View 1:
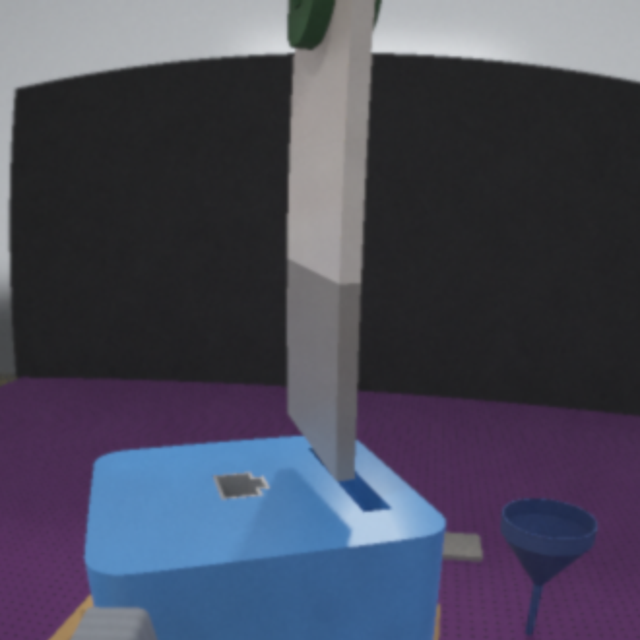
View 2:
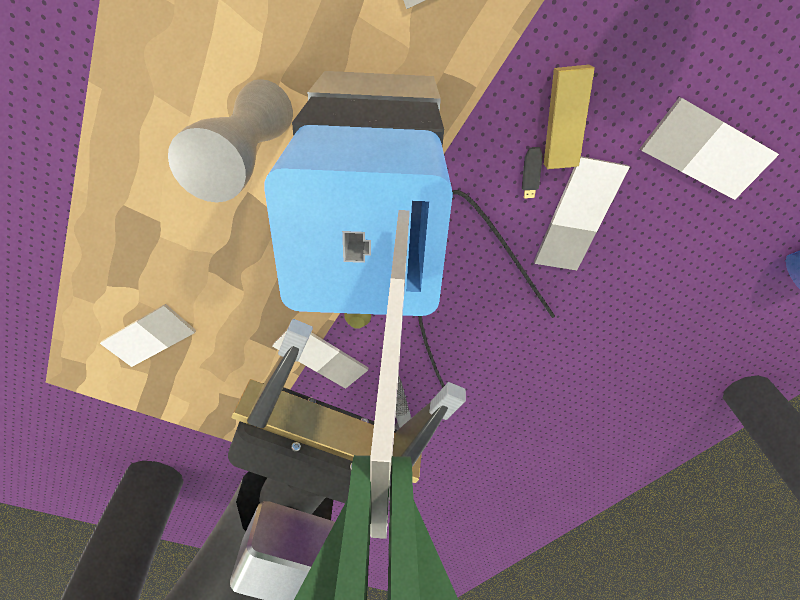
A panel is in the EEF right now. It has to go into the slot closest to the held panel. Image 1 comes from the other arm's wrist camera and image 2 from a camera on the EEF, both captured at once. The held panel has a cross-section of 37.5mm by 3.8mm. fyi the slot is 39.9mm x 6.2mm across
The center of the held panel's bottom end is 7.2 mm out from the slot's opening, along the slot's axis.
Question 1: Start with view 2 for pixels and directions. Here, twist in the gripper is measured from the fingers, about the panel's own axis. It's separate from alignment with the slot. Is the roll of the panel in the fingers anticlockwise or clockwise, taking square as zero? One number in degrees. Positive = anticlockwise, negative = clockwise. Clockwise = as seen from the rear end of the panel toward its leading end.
0
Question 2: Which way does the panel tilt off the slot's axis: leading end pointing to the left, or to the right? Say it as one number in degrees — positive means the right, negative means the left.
3
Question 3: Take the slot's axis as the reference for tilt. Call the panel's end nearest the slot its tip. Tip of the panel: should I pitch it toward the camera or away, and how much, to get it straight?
Away, 5°
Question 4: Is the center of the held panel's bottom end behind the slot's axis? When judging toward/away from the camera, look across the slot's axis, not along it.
no
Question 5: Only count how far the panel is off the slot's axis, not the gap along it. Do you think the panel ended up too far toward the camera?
Yes
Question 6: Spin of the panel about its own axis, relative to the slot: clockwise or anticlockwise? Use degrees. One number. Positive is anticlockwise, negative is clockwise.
0
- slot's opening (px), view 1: [345, 474]
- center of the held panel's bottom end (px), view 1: [317, 443]
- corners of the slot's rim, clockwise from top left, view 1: [307, 447], [331, 446], [393, 509], [363, 512]
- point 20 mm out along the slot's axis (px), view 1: [348, 385]
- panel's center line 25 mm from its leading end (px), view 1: [318, 329]
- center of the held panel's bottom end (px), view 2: [401, 254]
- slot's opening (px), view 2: [416, 249]
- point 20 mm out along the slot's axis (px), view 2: [418, 278]
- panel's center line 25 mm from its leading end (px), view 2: [397, 299]
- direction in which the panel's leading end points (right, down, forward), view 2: [0.06, -0.67, 0.74]
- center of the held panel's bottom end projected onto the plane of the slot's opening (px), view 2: [401, 245]
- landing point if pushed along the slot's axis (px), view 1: [317, 474]
